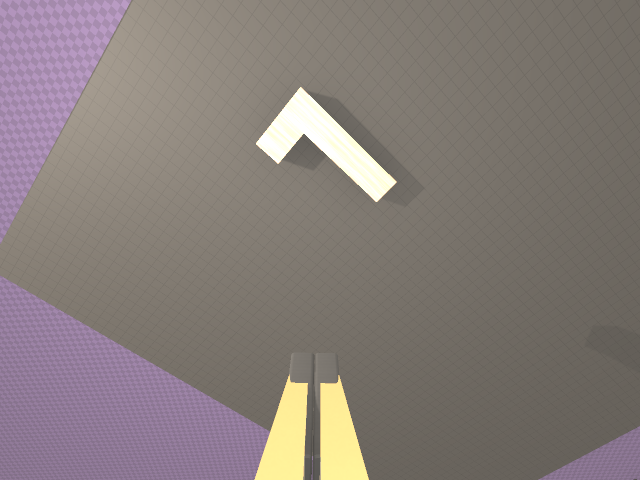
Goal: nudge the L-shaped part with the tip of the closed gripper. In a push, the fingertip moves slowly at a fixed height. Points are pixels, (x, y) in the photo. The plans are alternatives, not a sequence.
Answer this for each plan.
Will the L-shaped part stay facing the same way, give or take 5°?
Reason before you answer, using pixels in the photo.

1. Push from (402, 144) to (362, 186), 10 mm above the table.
Center of mass: (326, 144)
Looking along the push, its line passes 42 mm left of the center of mass.
Pushing on the left turns it clockwise.
Answer: No.

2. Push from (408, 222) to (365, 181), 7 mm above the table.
Center of mass: (326, 144)
The line of the push goes through the center of mass.
That leaves almost no lever to turn it.
Answer: Yes.
